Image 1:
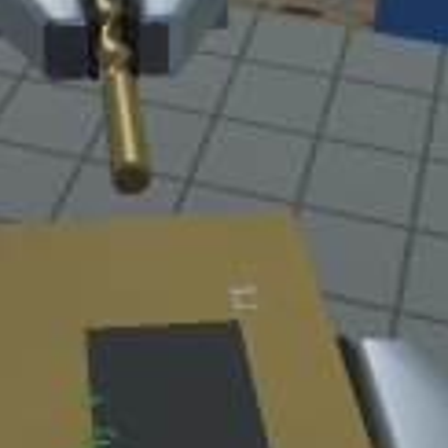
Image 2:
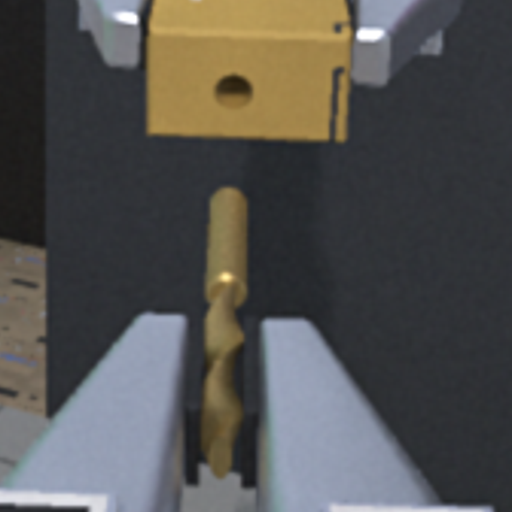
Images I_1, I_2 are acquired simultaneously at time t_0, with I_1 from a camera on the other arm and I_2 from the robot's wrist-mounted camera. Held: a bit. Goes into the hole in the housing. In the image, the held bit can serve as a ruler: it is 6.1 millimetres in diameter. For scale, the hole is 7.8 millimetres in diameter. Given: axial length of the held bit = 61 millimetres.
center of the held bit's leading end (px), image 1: (132, 180)
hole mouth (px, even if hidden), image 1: (151, 301)
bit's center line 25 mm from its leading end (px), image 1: (120, 93)
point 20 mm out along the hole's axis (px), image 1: (138, 211)
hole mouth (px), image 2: (233, 92)
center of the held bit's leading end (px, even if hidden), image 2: (228, 202)
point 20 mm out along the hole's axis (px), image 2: (232, 141)
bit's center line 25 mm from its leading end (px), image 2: (226, 285)
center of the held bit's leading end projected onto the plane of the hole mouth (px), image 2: (231, 109)
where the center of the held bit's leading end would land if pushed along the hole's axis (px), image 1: (153, 326)

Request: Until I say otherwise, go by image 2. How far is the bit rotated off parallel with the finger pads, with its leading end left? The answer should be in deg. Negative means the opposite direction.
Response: 0

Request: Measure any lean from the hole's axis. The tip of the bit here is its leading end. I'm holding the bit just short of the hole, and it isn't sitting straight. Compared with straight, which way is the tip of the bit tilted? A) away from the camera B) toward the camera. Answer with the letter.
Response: A

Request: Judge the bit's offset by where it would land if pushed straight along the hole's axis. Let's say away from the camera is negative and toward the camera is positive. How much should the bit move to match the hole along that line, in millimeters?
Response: +3.9 mm

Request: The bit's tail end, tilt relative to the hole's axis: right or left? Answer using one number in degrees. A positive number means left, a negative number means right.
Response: 0

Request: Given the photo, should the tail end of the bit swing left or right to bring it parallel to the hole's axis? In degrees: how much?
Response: 0 deg
